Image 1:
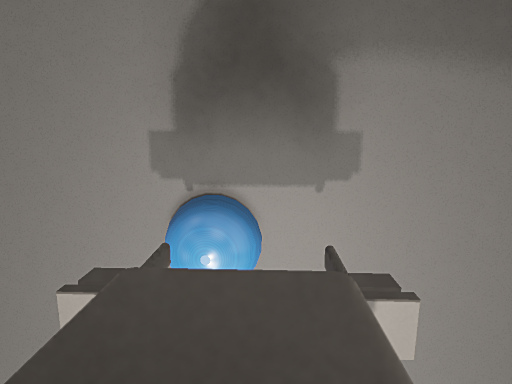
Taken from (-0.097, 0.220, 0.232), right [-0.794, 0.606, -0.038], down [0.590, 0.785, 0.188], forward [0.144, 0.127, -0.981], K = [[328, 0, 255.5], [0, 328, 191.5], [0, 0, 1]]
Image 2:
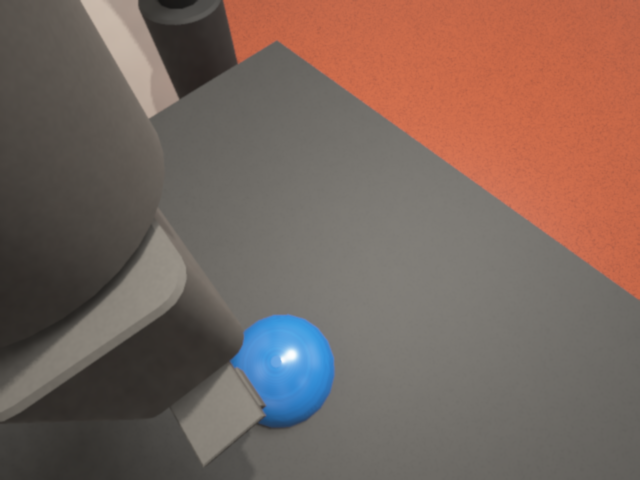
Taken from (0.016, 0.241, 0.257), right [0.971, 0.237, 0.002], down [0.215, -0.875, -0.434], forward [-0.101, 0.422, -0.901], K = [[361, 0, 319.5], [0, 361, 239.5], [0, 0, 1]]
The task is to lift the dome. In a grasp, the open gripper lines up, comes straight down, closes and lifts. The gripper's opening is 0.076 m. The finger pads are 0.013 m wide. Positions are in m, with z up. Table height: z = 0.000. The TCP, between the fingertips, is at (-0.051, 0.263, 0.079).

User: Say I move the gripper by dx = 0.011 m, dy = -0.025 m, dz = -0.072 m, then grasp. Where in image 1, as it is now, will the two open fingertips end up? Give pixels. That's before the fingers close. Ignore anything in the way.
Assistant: (166, 198) and (273, 199)

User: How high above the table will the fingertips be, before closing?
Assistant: 0.007 m

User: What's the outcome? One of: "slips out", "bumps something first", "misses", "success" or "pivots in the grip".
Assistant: slips out
